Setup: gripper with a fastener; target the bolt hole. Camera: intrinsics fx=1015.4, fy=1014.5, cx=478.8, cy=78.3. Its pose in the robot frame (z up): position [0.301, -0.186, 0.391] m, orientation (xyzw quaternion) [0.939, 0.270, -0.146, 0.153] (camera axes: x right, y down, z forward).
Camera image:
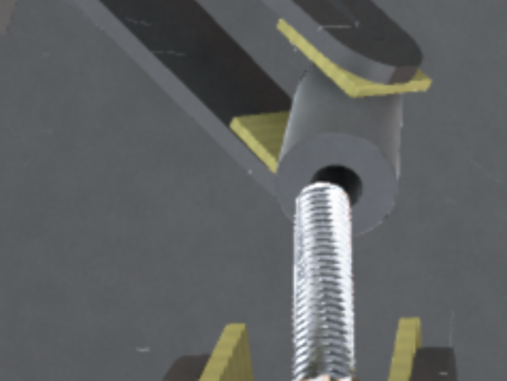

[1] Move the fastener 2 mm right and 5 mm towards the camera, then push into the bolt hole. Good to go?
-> No. That move goes the wrong way. Swing the fastener's back end 6.4° left and 9.2° towards the camera, pivoting on its leading end. Move the fastener 2 mm right and 5 mm away from the camera. Then push it straight in.
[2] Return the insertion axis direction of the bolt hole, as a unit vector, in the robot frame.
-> [-0.45, 0.00, -0.89]
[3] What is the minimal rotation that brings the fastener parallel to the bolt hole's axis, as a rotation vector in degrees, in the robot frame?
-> [-6, -9, 3]
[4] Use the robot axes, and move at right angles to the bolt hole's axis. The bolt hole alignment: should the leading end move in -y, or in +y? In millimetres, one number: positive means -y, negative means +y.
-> 4
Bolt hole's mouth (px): (336, 187)
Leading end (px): (322, 201)
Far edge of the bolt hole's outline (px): (332, 209)
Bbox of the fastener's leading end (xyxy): [296, 181, 348, 219]
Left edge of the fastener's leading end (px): (296, 199)
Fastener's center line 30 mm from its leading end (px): (323, 363)
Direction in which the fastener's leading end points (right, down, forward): [-0.13, -0.59, 0.80]
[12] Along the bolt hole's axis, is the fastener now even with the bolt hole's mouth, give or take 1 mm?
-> No
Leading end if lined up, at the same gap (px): (330, 228)
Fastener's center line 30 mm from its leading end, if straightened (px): (301, 334)
